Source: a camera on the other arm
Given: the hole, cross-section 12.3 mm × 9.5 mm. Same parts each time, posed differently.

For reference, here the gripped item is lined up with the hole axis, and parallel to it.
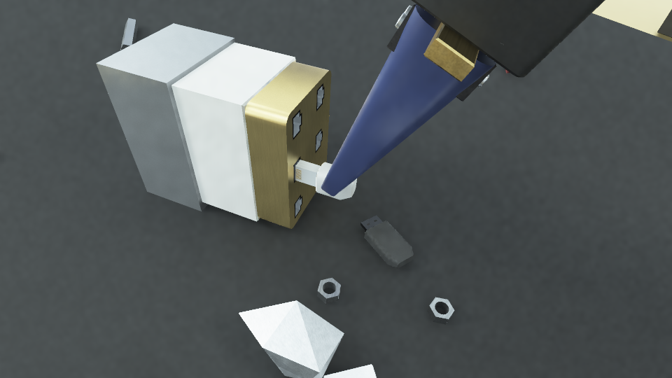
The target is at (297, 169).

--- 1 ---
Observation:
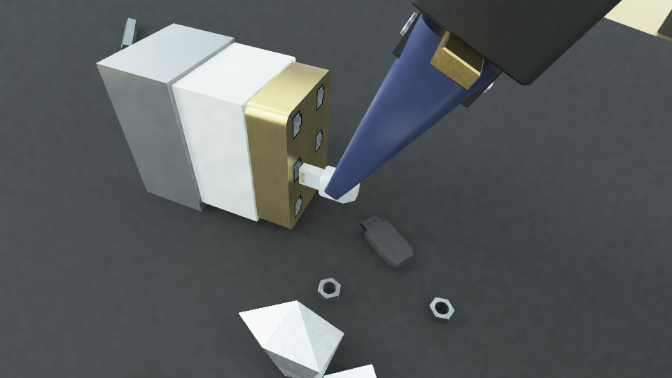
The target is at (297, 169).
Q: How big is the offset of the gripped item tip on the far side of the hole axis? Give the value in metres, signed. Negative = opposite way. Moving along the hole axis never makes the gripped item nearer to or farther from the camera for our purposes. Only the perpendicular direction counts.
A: +0.001

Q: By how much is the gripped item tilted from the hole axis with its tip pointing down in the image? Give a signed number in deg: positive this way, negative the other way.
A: -0.7

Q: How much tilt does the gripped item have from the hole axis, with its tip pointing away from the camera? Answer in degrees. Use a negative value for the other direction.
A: -0.3

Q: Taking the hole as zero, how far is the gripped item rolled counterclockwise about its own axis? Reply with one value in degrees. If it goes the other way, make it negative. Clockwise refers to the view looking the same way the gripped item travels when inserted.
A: 0.0

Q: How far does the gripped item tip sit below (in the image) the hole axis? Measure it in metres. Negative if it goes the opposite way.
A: +0.001
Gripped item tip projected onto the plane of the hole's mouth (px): (297, 171)
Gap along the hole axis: 0.003 m

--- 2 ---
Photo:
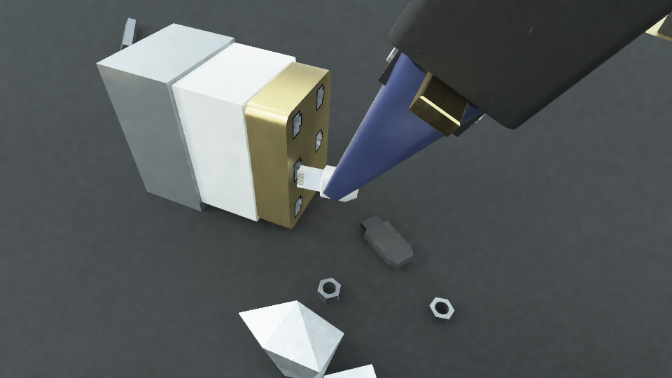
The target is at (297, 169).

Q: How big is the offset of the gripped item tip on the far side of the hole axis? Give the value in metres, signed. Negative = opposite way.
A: -0.003

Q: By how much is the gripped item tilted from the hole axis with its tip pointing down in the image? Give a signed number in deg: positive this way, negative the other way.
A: +6.1

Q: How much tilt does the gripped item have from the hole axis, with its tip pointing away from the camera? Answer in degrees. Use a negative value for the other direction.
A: -7.6

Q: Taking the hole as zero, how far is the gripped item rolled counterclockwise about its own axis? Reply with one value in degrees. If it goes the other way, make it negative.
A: -12.5

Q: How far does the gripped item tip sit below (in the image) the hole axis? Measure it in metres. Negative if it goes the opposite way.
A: +0.003
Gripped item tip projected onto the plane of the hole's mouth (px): (294, 174)
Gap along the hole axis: 0.003 m

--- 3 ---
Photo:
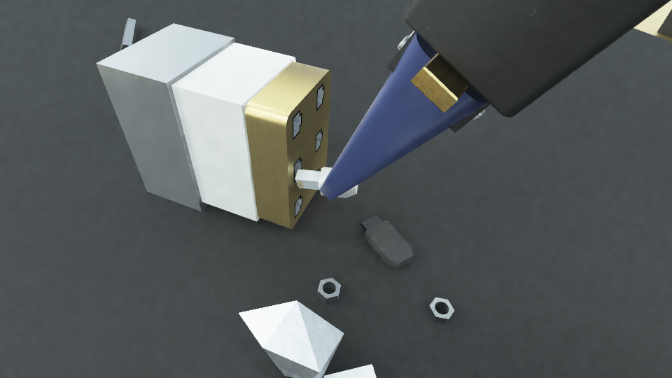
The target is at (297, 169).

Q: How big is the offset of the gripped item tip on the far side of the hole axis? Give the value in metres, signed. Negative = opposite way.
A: +0.001

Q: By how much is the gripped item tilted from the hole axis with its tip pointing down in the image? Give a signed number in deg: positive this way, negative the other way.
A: +11.5

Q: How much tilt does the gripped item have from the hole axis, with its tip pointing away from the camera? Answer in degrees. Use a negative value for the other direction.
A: -4.6

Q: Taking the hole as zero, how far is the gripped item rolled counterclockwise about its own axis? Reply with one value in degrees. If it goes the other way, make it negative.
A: +21.8

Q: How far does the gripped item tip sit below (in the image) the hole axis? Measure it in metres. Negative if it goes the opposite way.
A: +0.005
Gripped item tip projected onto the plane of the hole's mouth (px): (295, 178)
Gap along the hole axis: 0.002 m

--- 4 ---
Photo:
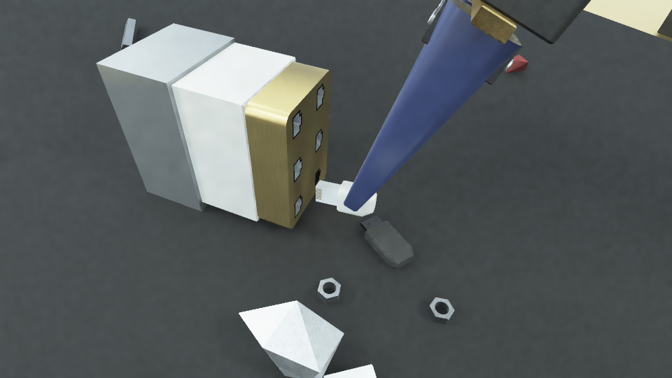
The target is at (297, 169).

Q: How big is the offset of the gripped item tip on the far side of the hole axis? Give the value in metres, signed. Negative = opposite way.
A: +0.008

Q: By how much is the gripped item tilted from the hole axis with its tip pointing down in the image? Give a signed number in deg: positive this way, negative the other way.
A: +5.4

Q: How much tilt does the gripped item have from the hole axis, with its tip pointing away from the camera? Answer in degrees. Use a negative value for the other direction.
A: -0.5

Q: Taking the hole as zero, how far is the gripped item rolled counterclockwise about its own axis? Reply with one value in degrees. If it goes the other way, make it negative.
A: -11.2

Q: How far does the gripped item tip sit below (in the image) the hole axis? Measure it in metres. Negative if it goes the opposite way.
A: +0.008
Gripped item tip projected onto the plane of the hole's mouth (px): (297, 184)
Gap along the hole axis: 0.014 m

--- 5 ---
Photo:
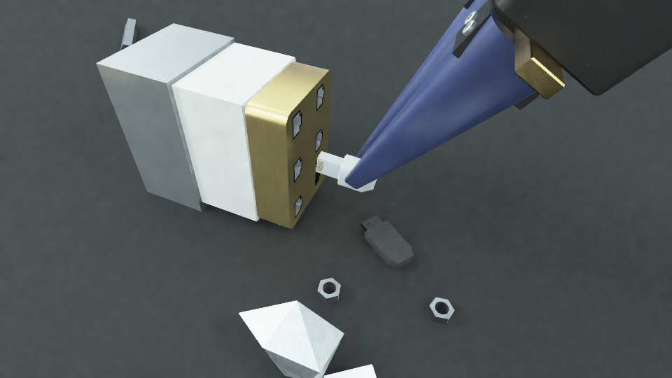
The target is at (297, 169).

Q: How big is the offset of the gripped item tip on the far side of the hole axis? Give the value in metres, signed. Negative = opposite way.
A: +0.001

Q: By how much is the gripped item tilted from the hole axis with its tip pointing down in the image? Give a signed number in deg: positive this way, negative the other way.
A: -1.2

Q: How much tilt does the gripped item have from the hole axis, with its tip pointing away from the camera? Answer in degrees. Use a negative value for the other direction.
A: -6.2

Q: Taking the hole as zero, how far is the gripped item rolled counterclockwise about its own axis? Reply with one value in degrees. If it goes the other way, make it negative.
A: +1.9

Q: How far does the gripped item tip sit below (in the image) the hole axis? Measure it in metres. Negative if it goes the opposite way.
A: -0.009
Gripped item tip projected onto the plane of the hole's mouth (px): (301, 156)
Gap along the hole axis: 0.011 m

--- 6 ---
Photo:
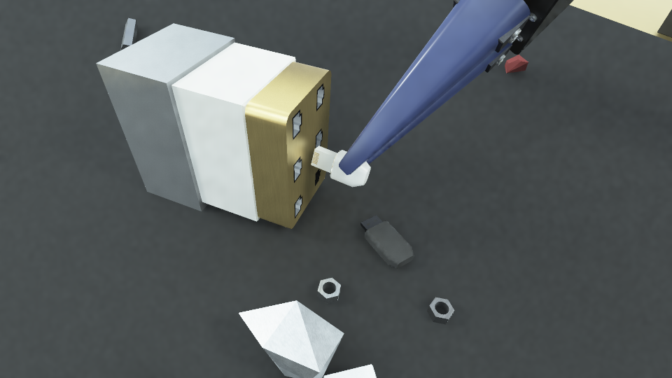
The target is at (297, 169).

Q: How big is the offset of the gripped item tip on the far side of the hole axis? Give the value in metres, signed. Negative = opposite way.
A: +0.014

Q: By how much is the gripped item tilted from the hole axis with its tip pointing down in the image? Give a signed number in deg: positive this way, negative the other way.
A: -4.8

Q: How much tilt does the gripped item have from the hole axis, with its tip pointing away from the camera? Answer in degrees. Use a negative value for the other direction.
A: -0.3

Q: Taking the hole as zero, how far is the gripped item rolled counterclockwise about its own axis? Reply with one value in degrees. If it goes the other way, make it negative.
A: -16.4

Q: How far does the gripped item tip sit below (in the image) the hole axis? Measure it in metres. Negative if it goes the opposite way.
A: -0.012
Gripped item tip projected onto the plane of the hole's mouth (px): (309, 153)
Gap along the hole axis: 0.004 m

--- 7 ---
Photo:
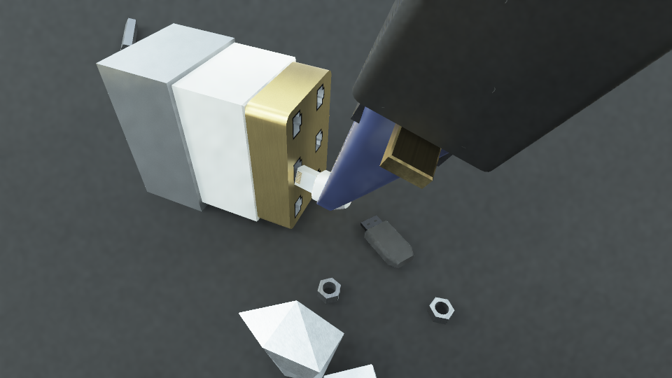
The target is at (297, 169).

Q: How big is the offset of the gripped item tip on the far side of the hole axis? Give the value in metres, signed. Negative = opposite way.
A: +0.003

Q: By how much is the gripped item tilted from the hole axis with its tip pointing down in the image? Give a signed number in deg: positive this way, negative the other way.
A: -7.4

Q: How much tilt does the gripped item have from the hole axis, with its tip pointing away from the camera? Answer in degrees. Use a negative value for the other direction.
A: +7.8

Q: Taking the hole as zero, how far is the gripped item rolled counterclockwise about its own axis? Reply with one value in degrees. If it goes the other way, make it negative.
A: -18.1

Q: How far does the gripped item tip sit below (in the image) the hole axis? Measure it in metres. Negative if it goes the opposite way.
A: +0.002
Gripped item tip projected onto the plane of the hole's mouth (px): (297, 174)
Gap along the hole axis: 0.001 m
